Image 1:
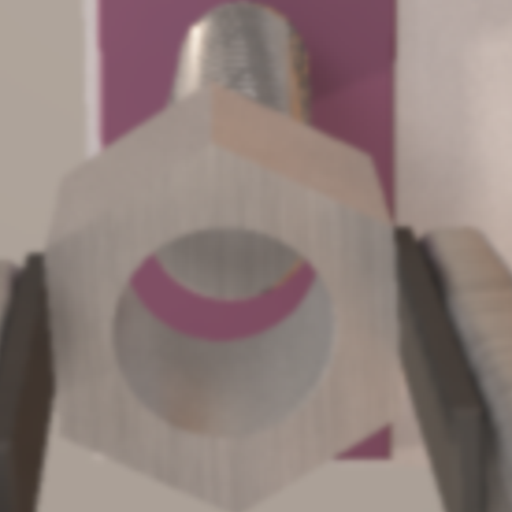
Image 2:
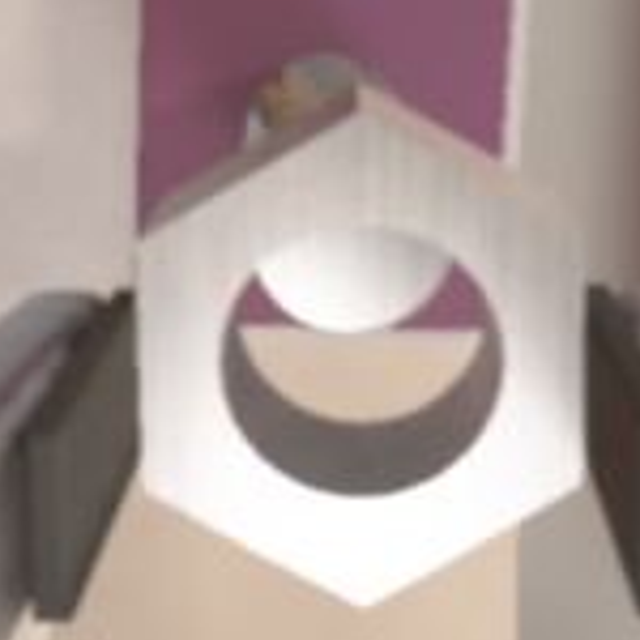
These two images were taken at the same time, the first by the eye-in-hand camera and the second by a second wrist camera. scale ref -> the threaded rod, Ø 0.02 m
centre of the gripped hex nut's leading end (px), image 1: [221, 248]
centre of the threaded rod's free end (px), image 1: [228, 223]
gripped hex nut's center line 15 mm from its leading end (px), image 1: [224, 322]
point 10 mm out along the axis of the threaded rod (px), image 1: [224, 264]
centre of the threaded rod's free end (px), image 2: [352, 234]
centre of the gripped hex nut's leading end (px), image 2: [361, 302]
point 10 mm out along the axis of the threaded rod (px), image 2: [359, 261]
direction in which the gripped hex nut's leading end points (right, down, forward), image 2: [-0.02, -0.17, 0.98]
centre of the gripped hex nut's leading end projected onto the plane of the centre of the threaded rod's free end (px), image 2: [353, 265]
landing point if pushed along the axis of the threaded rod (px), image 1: [226, 198]

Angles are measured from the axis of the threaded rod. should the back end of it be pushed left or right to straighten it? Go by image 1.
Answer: left

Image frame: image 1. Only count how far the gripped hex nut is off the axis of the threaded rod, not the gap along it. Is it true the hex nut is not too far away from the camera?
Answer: Yes

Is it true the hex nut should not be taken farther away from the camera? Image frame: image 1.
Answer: No

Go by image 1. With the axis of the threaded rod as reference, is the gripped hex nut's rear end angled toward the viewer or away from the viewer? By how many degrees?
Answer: 0°
